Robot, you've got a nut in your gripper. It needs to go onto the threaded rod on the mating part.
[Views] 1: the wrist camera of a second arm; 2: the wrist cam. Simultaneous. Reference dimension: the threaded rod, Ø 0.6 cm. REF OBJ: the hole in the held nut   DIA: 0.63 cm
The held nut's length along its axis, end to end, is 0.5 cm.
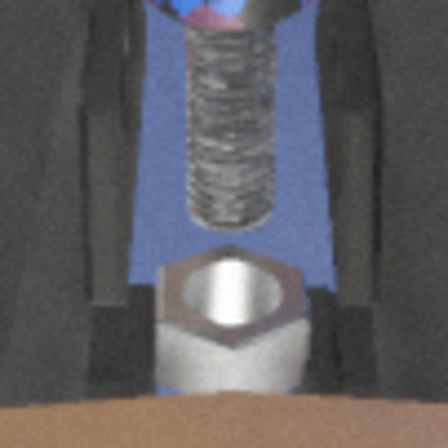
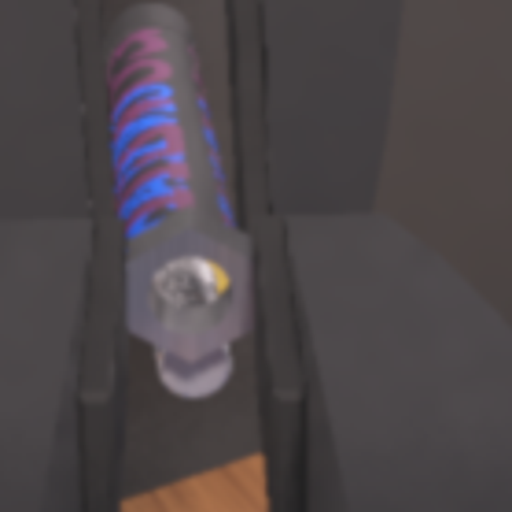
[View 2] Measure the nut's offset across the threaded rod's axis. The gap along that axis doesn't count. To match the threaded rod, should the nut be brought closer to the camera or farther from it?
Farther
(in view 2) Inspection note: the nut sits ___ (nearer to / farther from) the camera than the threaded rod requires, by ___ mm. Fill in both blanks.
Nearer to, 8.5 mm
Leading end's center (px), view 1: [232, 292]
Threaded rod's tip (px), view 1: [231, 209]
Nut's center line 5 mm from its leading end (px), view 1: [229, 353]
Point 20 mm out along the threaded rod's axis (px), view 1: [232, 436]
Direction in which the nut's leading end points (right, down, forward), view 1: [0.05, -0.88, -0.48]
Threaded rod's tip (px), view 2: [194, 366]
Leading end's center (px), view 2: [189, 269]
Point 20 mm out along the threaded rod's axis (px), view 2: [212, 490]
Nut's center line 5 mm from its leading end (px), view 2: [190, 295]
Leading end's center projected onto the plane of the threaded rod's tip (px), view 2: [189, 268]
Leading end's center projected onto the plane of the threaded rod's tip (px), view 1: [232, 287]
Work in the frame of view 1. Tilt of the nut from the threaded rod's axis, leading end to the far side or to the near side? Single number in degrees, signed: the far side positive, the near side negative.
0
